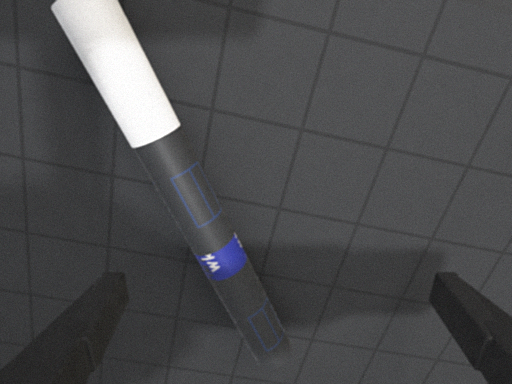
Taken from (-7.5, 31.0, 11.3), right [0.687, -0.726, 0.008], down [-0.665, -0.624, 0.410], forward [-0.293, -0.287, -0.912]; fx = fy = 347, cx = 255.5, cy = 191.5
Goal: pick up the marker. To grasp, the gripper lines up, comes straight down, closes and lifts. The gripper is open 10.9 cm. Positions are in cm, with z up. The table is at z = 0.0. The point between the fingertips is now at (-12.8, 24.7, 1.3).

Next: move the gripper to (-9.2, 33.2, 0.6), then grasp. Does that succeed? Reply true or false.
true

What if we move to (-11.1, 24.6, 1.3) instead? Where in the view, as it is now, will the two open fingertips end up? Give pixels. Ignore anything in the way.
(157, 258) and (472, 258)
